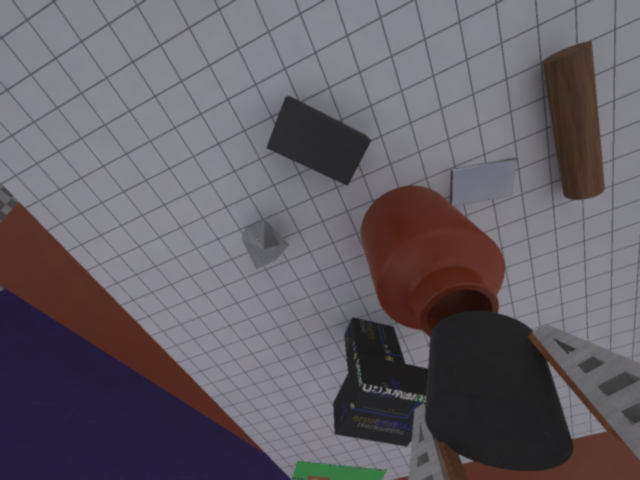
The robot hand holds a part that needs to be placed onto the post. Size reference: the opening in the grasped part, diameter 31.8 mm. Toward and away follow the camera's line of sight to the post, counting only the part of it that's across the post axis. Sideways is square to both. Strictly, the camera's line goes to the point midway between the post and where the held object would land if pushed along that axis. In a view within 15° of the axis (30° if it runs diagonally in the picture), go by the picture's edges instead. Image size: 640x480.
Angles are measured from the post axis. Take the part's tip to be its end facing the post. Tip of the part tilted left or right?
Right
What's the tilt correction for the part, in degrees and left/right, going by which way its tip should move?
20° left
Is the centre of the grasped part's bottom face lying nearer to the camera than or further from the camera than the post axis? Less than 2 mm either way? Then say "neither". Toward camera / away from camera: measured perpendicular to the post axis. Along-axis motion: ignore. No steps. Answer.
Further
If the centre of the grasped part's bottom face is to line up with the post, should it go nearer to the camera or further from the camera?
Nearer
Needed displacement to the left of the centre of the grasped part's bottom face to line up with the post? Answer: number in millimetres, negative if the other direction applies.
0.9
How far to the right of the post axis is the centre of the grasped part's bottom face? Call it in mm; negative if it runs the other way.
0.9
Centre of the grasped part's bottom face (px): (482, 346)
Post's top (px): (459, 315)
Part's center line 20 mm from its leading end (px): (488, 399)
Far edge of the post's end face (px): (473, 337)
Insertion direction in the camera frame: [0.00, -0.46, 0.89]
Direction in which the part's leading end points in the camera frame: [0.35, -0.52, 0.78]
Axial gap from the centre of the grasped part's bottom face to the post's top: 13.4 mm
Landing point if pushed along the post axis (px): (465, 320)
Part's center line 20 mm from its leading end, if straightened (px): (515, 399)
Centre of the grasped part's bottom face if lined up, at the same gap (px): (475, 341)
